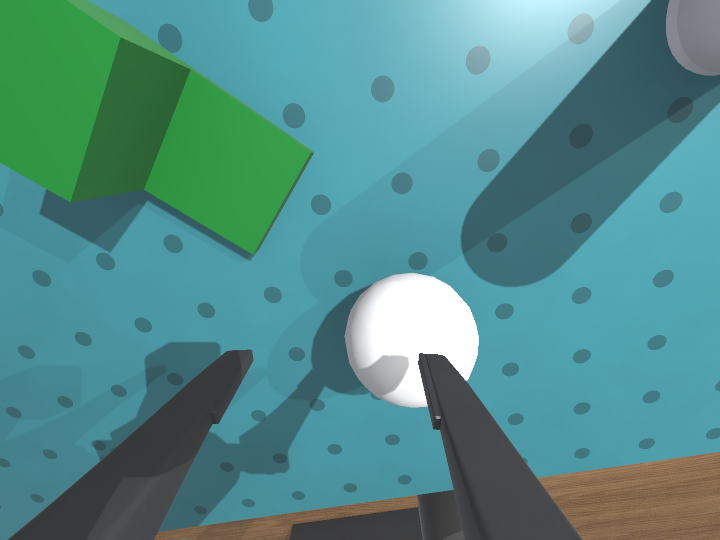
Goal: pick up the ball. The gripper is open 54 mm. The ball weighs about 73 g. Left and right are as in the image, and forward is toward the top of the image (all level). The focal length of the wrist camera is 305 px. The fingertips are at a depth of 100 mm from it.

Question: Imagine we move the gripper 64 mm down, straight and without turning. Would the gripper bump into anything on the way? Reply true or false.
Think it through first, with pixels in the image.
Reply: Path of the gripper's tip: [335, 356] to [347, 279]
Height above the table: 73 mm to 9 mm
After 19 mm, a finger hits the ball at [421, 330].
Answer: true

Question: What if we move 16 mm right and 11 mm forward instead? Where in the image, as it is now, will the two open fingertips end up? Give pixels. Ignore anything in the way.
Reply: [300, 325] and [473, 328]

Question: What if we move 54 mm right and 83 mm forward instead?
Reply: [445, 53] and [690, 52]
